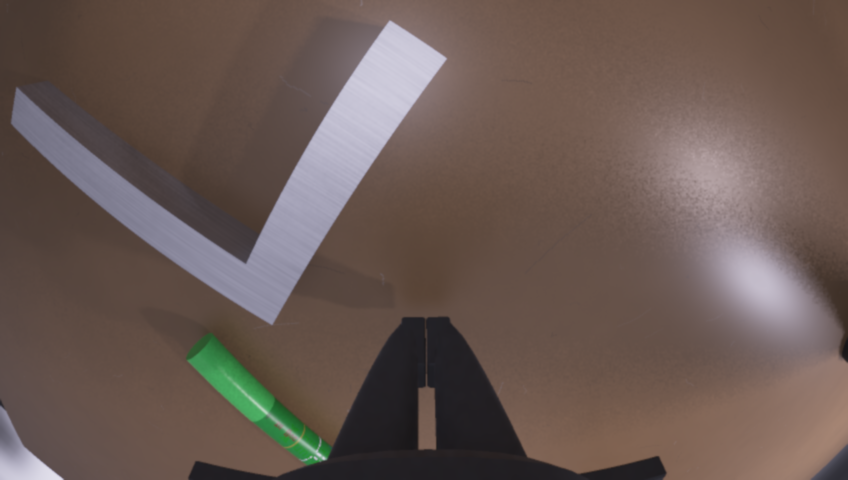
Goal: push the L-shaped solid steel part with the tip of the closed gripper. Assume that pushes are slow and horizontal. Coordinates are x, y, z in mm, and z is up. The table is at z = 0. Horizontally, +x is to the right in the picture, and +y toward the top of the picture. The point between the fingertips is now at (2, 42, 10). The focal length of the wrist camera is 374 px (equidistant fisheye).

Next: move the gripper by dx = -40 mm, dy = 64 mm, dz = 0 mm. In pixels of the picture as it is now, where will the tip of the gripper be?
(279, 134)

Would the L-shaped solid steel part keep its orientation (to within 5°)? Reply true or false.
false
